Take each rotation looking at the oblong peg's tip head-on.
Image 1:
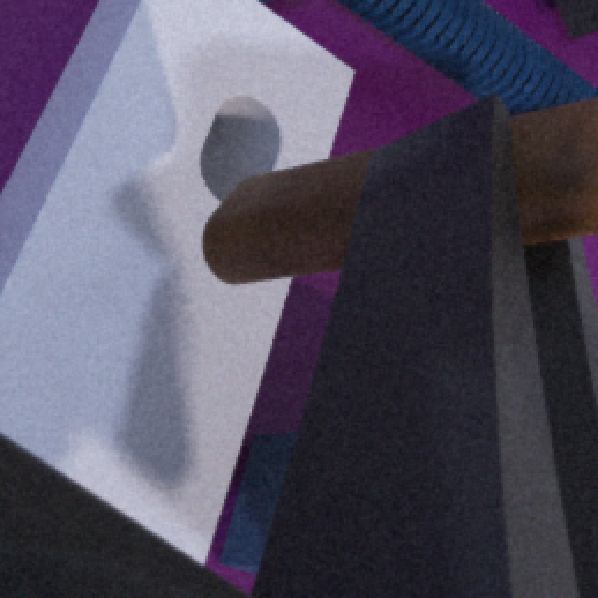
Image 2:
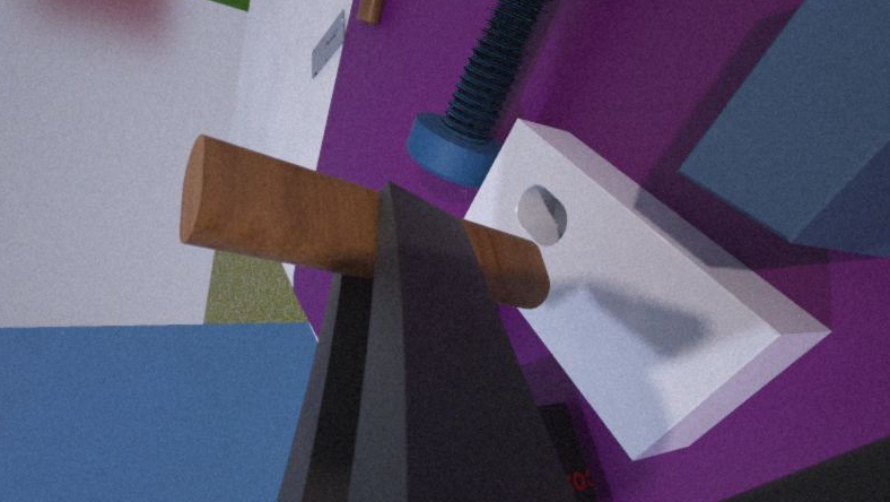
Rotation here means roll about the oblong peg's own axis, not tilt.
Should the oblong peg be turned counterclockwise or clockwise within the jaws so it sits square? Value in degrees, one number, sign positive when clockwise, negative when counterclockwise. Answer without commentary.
13
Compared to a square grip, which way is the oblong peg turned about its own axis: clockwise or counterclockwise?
counterclockwise
